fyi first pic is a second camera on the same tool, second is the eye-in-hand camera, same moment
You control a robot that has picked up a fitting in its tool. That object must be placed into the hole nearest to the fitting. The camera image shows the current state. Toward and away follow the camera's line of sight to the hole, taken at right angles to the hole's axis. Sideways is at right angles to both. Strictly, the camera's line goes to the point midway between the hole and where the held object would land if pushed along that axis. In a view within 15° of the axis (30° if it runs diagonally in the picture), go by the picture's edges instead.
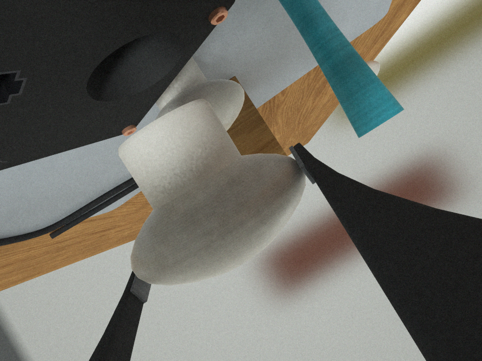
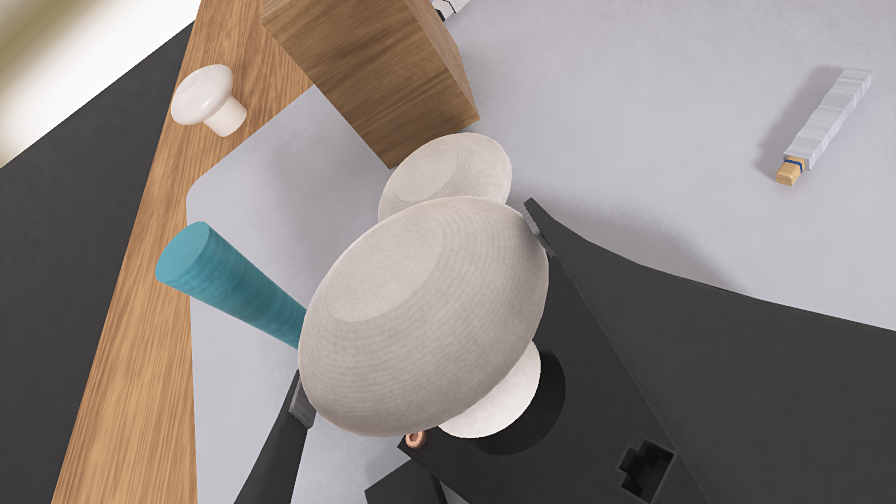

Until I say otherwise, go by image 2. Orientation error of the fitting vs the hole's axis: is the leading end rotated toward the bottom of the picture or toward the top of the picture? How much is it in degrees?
down, 5.6 degrees

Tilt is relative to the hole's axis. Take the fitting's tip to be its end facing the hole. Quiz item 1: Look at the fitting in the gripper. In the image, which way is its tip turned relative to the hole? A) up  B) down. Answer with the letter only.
B

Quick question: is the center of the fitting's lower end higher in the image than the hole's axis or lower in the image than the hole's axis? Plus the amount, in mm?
lower, 1.5 mm

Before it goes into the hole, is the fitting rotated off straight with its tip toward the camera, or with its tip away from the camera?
It's rotated with its tip toward the camera.

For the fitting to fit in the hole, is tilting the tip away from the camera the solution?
Yes

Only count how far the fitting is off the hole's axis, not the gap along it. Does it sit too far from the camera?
No.
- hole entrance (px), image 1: (137, 69)
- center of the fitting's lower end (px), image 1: (162, 124)
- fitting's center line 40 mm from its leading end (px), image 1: (233, 239)
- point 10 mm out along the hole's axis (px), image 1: (154, 95)
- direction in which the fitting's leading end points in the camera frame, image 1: [-0.52, -0.85, -0.09]
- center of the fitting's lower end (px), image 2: (484, 381)
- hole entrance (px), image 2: (506, 392)
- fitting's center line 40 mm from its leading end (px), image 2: (394, 278)
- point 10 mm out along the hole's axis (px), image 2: (491, 378)
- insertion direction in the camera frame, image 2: [0.49, 0.54, 0.69]
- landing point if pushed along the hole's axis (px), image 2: (519, 410)
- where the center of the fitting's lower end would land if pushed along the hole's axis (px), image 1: (125, 66)
